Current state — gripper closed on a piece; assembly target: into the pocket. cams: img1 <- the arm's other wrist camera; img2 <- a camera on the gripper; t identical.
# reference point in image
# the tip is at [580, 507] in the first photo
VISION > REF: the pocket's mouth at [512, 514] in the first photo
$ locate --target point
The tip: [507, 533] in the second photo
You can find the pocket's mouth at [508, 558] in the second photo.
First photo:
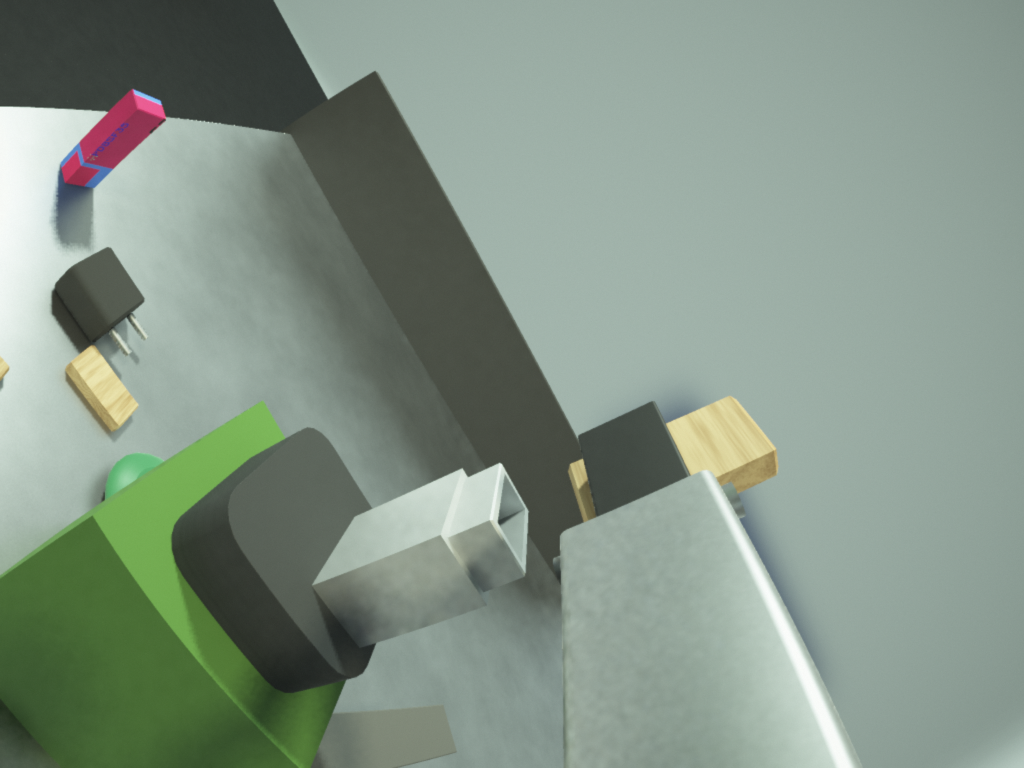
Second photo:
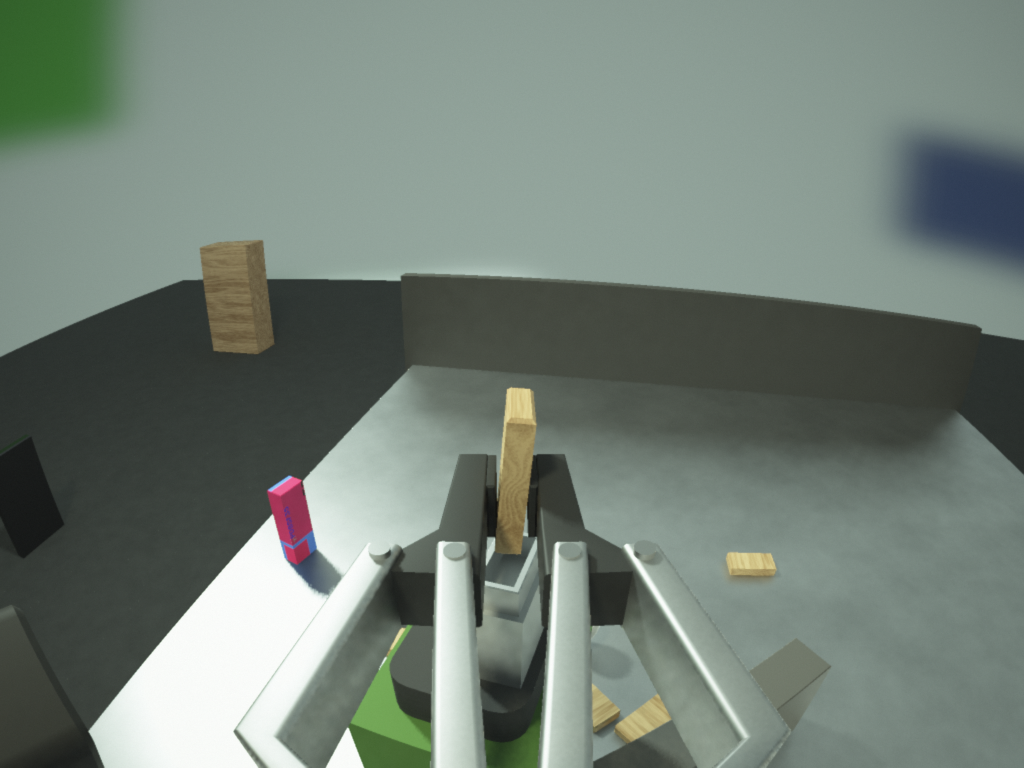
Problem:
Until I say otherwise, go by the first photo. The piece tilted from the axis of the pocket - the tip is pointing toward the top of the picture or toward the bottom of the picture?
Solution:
up
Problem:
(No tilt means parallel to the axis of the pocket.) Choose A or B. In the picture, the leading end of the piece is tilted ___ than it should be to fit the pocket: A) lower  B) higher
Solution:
B
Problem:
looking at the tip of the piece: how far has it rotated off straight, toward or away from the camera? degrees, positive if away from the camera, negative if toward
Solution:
-4.0°
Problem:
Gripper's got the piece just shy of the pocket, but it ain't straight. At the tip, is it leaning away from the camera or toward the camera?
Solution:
Toward
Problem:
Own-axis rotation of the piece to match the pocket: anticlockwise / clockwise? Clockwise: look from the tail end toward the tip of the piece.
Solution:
clockwise
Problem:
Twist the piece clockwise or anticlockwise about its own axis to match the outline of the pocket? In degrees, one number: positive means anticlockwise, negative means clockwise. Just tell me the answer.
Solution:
-17.2
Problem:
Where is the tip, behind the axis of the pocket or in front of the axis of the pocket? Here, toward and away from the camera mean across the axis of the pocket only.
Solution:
in front
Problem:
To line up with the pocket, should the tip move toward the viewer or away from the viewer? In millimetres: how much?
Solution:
5.3 mm away
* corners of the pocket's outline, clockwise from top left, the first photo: [504, 472], [525, 508], [521, 562], [497, 522]
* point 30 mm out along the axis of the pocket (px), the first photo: [642, 456]
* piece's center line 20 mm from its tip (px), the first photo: [673, 469]
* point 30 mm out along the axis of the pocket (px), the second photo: [509, 472]
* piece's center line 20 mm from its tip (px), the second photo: [514, 470]
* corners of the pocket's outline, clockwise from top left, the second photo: [504, 531], [536, 538], [513, 587], [478, 579]
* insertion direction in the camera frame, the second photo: [-0.01, 0.92, 0.39]
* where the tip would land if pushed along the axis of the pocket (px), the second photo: [507, 573]
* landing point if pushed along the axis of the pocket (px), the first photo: [514, 536]
